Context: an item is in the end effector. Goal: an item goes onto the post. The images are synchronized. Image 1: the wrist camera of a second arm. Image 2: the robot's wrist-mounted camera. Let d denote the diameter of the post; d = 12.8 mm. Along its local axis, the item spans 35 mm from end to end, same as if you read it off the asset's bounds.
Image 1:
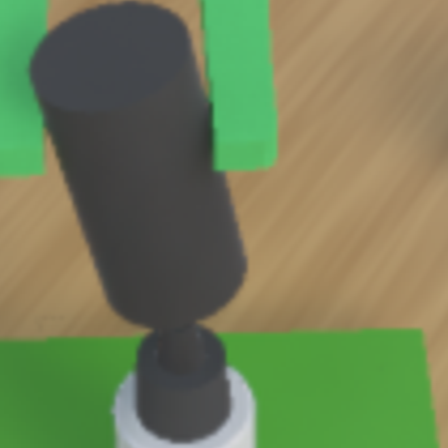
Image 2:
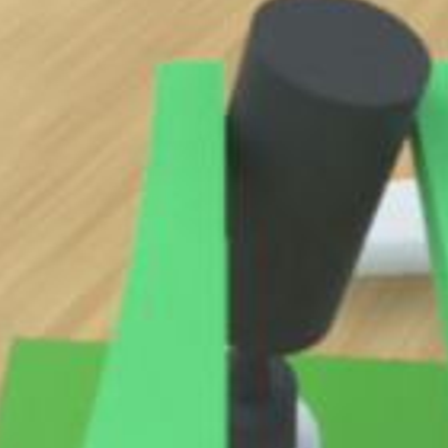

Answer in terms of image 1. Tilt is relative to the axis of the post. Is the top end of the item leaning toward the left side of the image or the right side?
Left side
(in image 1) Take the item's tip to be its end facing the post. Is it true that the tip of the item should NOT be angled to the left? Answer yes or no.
no
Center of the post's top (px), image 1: (179, 320)
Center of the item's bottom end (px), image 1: (175, 274)
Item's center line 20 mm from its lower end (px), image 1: (139, 156)
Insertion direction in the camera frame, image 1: [-0.06, 0.71, 0.70]
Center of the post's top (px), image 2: (252, 346)
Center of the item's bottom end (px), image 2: (258, 294)
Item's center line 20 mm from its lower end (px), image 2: (302, 162)
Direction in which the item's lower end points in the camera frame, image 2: [-0.21, 0.79, 0.58]
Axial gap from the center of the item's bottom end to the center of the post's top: 8.6 mm
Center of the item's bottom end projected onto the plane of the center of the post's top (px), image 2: (254, 345)
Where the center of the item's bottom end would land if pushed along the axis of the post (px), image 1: (177, 322)
